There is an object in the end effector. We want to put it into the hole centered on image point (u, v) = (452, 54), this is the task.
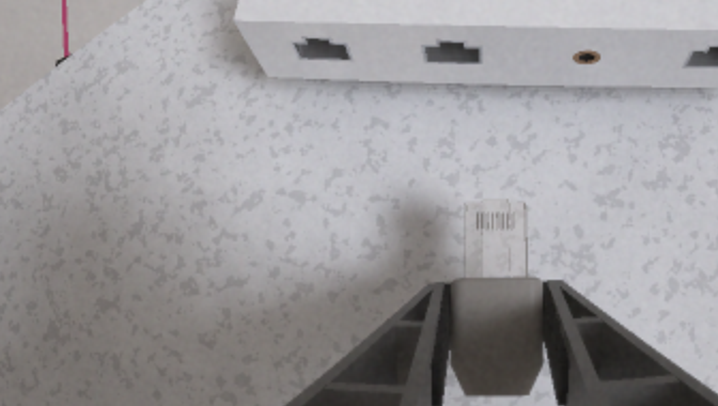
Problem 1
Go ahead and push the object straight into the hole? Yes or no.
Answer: No. Swing the object's back end 3 deg left, pivoting on its tip. Shift the object 10.2 mm left and 4.2 mm farther from the camera. Then slide it straight in.
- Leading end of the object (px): [495, 206]
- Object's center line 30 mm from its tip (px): [496, 360]
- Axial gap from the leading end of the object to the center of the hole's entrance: 35.4 mm
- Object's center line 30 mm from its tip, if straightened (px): [488, 360]
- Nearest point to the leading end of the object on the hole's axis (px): [442, 209]
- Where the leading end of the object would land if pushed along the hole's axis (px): [499, 47]
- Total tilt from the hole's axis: 3 deg
